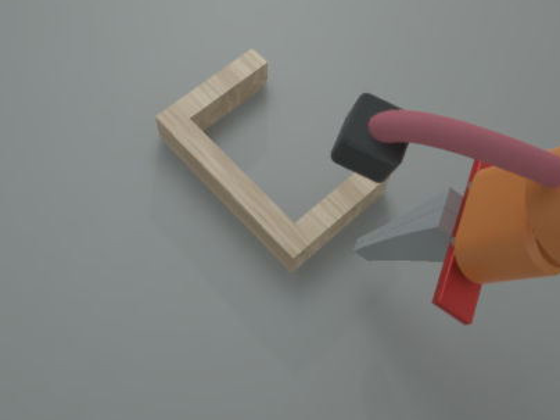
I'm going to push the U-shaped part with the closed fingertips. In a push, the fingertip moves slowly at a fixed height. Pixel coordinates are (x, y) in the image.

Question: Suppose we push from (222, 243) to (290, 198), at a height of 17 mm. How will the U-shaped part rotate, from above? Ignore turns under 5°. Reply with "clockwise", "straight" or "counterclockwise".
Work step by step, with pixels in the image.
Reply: In the image, it goes mostly right.
The center of mass is at (256, 166).
The push's line passes below the center of mass.
Pushing right, below the center of mass, turns it counterclockwise.
Answer: counterclockwise
